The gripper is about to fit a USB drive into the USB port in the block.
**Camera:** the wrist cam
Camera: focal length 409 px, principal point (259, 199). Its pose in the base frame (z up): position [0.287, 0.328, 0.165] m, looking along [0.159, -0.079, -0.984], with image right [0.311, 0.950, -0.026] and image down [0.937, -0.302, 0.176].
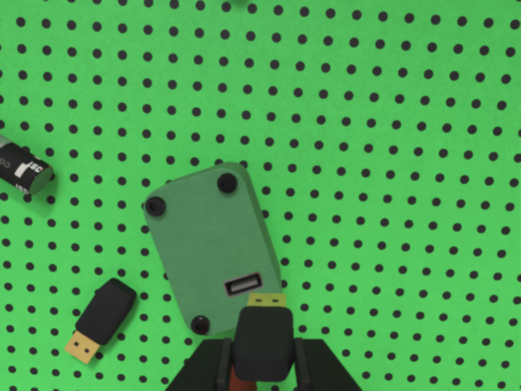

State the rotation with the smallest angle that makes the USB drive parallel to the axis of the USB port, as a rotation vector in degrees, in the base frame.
[-2, -1, 0]
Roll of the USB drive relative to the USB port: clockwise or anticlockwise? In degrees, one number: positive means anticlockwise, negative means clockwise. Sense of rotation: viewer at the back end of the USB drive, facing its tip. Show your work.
Across its tip, its midline runs from (249, 298) to (286, 299)
Matched to the USB port, that would run from (250, 304) to (285, 294)
So it's rolled about 18° clockwise
Answer: -18
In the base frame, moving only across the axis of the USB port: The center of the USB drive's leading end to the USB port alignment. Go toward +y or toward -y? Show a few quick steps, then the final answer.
Move to the right ≈ -8.7 mm, along [0.39, 0.92, 0.00]
Move away from the viewer ≈ -0.1 mm, along [0.92, -0.39, 0.00]
y: -8.7 × 0.92 + -0.1 × -0.39 = -8.0 mm
Answer: -y
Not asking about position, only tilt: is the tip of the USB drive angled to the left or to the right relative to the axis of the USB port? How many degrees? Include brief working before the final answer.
Tip at (267, 299)
30 mm back along its center line: (263, 350)
If it were straight, that would be at (267, 347)
The difference has a component of 3.9 px to the left
At about 3.89 px/mm, that's 3.9 / 3.89 = 1.0 mm
Its back end leans asin(1.0 / 30) = 2° that way, so its tip points to the right
Answer: 2° right
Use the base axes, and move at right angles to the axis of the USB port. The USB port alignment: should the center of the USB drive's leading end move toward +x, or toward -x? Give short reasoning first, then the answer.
Move to the right ≈ -8.7 mm, along [0.39, 0.92, 0.00]
Move away from the viewer ≈ -0.1 mm, along [0.92, -0.39, 0.00]
x: -8.7 × 0.39 + -0.1 × 0.92 = -3.5 mm
Answer: -x
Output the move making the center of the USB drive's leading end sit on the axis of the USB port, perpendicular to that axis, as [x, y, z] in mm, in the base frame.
[-3.5, -8.0, 0.0]
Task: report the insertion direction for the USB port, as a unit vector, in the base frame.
[0.00, 0.00, -1.00]
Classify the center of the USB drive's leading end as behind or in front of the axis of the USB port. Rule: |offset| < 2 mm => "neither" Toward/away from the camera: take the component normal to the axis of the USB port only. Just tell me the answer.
neither
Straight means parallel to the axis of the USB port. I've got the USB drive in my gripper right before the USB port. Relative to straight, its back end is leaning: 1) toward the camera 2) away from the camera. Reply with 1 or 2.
2
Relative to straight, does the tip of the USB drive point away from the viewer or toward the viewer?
toward
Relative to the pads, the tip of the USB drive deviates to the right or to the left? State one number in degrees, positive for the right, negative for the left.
+3
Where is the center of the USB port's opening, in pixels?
(243, 284)
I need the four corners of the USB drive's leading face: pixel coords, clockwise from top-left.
(249, 292), (286, 293), (286, 306), (249, 305)
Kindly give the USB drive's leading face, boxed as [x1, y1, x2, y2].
[249, 292, 286, 306]
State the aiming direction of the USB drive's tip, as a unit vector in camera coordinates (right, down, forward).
[0.06, -0.20, 0.98]
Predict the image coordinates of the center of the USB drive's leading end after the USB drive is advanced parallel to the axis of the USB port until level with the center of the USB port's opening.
(268, 287)
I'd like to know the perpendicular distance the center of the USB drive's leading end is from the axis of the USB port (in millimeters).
8.7
